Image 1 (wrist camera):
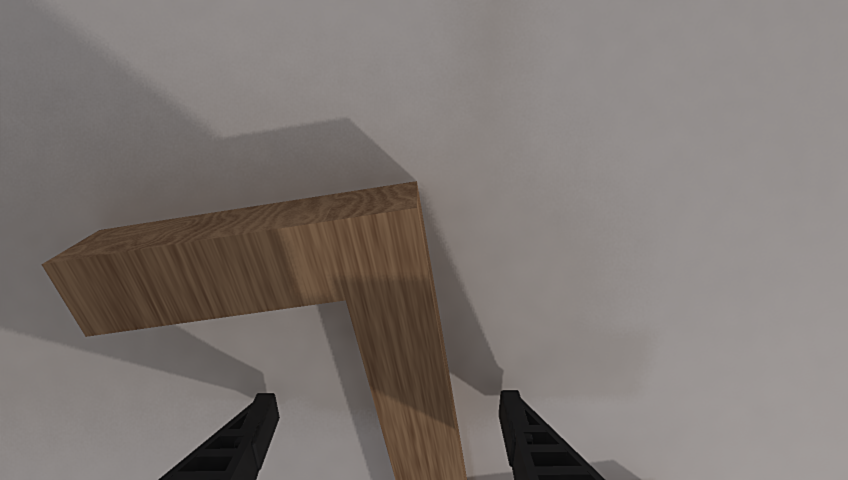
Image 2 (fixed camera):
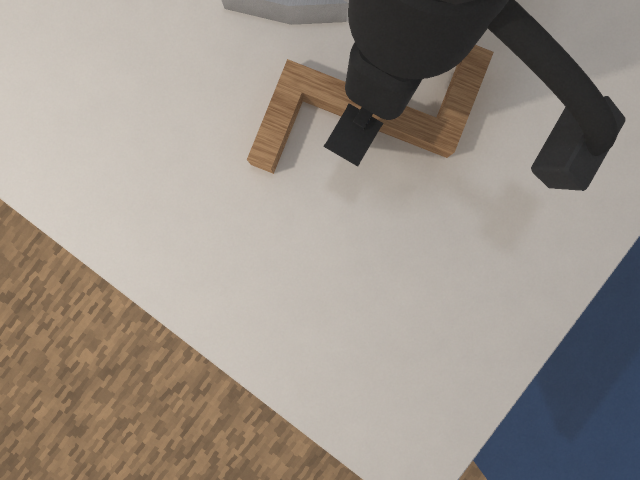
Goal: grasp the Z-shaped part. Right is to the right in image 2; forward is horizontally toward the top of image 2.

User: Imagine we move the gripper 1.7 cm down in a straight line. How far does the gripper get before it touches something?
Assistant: About 0.6 cm
